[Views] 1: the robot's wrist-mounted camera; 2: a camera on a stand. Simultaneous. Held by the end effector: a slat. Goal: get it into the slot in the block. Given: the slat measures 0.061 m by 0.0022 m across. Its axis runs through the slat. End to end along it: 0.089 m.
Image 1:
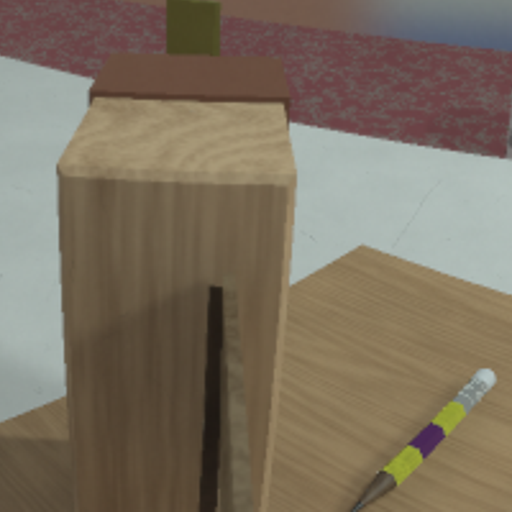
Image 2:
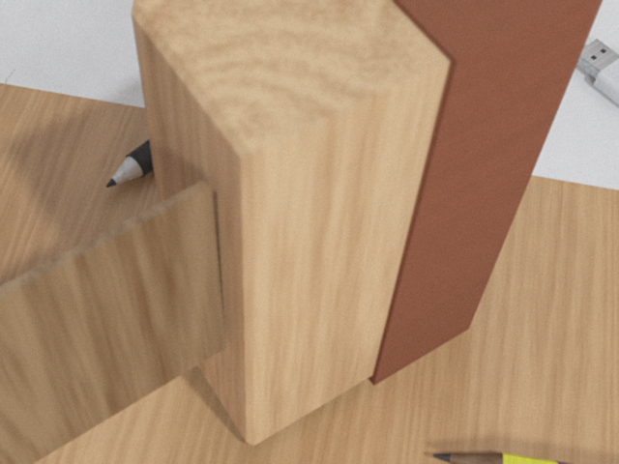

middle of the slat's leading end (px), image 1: (227, 404)
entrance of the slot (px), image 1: (212, 416)
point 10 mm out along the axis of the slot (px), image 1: (211, 449)
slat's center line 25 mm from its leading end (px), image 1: (231, 493)
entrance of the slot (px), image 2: (217, 273)
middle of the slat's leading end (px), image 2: (217, 274)
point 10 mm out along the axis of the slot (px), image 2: (175, 295)
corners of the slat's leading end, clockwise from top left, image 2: (205, 180), (212, 188), (226, 346), (221, 340)
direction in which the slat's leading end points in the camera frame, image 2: [0.82, -0.46, 0.35]
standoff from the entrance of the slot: 1 mm
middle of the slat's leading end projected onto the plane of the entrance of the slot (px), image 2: (222, 271)
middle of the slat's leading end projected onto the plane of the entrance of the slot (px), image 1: (227, 400)
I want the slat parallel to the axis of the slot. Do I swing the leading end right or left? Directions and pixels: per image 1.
right
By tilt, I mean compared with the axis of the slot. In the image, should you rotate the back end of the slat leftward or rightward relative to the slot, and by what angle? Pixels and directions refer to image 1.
Leftward, 2°
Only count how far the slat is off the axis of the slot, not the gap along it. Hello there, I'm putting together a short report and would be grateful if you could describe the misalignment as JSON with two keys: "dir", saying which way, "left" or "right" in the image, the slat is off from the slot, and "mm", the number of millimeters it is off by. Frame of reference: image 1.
{"dir": "right", "mm": 3}
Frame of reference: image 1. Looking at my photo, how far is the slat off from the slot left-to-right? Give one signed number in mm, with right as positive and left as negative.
+3 mm
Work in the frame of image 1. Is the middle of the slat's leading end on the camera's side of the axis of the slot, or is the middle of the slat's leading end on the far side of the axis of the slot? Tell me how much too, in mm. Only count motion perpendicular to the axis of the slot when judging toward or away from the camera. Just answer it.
camera's side, 4 mm
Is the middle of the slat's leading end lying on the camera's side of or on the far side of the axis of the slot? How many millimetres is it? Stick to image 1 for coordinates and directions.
camera's side, 4 mm
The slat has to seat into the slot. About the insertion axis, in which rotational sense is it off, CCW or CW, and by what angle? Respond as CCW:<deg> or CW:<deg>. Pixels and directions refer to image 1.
CCW:2
